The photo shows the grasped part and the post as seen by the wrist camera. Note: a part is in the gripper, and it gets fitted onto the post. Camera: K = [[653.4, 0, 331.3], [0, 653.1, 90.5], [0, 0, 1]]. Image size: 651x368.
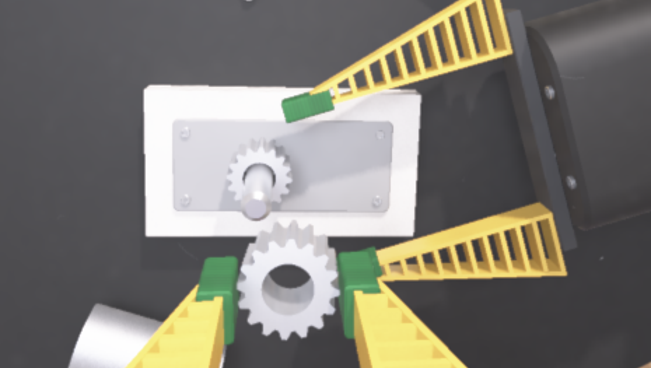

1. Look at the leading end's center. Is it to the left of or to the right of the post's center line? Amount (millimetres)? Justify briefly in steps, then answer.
Leading end at [290, 265], post at [255, 208]
Gap along the axis ≈ 44.1 mm
Pushed straight on, it lands at [289, 208]
Its miss has a component of 33.2 px to the right
Scale that way ≈ 3.01 px/mm
Offset = 33.2 / 3.01 = 11.0 mm
=> Right, 11.0 mm

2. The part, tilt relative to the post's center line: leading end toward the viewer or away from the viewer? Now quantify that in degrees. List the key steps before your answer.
If it were straight, the part would be seen about 24° from end-on
It's seen about 19° from end-on
Its tail end leans 24 - 19 = 5° toward the viewer, so its leading end points away from the viewer
=> Away, 5°
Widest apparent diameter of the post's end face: 21 px
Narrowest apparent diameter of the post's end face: 20 px
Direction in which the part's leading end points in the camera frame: [-0.02, -0.07, 1.00]
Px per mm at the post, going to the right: 3.0
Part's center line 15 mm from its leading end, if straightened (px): [291, 291]
